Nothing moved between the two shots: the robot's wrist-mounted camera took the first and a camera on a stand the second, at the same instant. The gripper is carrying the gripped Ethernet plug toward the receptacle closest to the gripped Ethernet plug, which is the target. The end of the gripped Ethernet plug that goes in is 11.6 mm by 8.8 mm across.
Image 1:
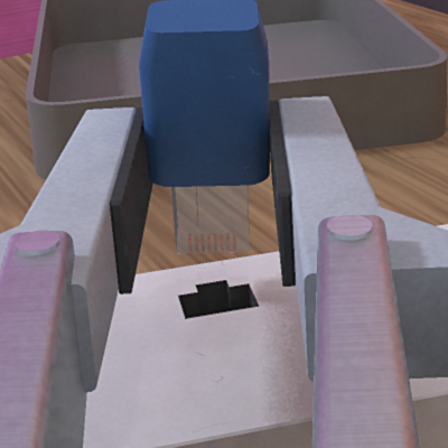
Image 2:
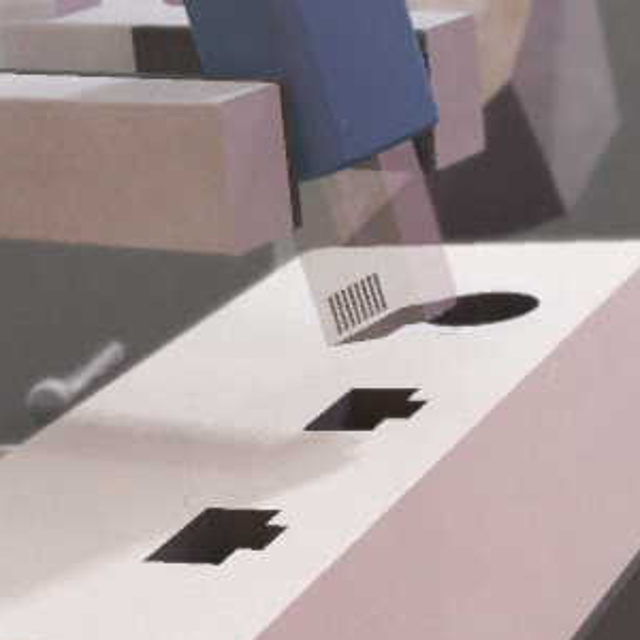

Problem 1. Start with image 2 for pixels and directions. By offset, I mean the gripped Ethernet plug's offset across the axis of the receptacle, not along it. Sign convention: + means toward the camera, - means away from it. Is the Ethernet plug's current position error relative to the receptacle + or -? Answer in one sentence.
The error is +.

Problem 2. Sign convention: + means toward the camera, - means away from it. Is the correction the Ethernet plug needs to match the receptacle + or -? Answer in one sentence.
The correction is -.

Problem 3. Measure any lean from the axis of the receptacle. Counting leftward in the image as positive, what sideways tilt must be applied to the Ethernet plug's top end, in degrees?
-10°

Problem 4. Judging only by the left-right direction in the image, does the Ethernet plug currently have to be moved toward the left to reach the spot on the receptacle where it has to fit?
Yes

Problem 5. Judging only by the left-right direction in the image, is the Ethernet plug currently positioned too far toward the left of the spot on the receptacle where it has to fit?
No

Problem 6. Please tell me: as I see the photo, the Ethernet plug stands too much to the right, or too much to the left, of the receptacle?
Too much to the right

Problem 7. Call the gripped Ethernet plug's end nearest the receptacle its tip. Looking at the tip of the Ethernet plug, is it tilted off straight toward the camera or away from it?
Toward
